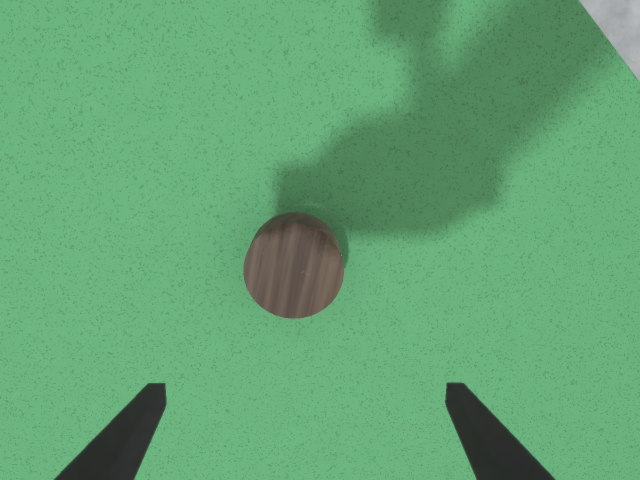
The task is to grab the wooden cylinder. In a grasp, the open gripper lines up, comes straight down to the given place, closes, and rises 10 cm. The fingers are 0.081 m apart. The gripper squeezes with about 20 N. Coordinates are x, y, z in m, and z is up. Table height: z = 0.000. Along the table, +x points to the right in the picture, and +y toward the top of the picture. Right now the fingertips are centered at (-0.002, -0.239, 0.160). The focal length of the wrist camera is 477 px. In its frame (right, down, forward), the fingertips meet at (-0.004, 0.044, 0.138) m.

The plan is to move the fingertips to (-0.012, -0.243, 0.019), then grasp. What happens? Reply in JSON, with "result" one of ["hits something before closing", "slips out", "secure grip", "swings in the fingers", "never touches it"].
{"result": "secure grip"}

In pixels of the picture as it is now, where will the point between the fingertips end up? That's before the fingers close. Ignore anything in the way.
(291, 261)

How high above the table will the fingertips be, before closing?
0.019 m

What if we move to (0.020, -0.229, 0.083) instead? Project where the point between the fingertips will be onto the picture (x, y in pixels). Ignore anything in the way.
(358, 274)

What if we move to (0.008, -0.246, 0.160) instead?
(342, 414)

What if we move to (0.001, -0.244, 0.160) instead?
(319, 408)
